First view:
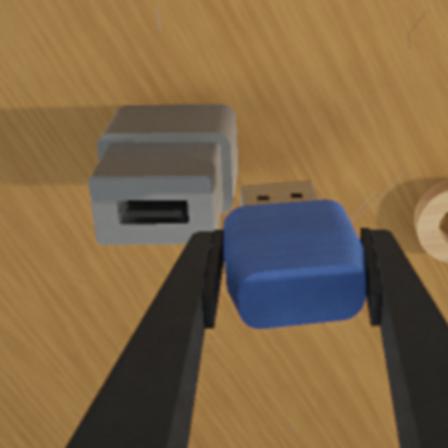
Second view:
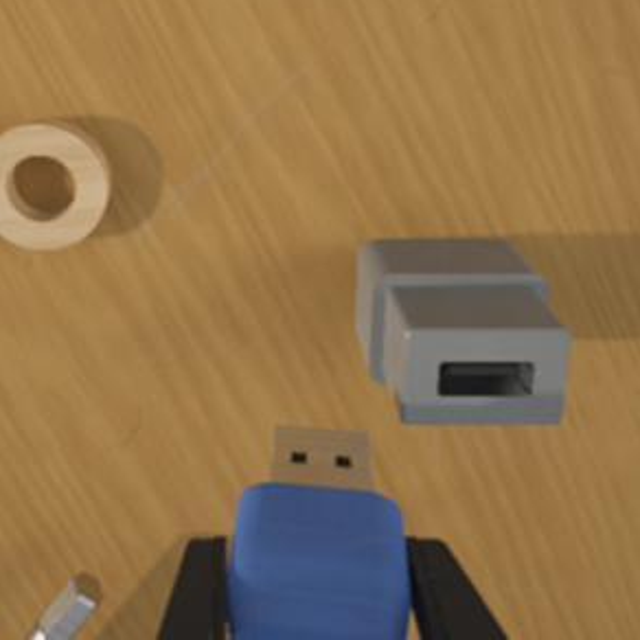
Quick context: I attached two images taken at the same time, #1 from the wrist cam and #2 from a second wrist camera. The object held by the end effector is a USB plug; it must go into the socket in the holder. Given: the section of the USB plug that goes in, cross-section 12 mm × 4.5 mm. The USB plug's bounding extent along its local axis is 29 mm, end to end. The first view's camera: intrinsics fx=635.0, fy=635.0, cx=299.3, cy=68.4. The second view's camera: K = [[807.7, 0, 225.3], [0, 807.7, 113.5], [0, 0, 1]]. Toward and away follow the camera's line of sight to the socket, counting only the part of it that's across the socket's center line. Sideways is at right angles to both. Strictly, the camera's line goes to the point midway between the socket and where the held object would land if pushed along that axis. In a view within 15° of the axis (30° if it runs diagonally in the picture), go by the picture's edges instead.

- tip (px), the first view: (276, 194)
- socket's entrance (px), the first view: (153, 212)
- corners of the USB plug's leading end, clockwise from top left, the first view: (239, 184), (311, 179), (311, 203), (240, 209)
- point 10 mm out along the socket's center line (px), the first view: (140, 247)
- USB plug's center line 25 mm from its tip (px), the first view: (297, 277)
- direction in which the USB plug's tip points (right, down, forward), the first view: [-0.15, -0.24, 0.96]
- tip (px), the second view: (321, 441)
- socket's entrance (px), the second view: (485, 379)
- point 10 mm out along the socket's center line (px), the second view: (512, 425)
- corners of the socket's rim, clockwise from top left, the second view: (439, 362), (535, 362), (531, 396), (436, 396)
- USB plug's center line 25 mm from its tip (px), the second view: (315, 621)
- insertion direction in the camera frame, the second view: [0.00, -0.23, 0.97]
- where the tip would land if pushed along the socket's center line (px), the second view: (317, 420)
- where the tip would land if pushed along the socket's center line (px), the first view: (276, 180)
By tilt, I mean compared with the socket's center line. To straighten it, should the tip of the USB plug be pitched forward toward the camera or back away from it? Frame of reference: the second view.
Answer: The tip should be pitched back away from the camera.
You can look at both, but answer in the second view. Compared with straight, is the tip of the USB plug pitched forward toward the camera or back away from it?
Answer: The tip is pitched forward toward the camera.
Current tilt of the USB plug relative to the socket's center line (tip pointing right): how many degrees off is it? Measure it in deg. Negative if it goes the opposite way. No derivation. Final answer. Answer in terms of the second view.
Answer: 9.4
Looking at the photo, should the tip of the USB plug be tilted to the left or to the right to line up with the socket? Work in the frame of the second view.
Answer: To the left.
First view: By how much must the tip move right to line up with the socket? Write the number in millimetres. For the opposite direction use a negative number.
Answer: -20.1
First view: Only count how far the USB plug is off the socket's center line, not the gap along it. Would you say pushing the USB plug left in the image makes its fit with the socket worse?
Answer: No
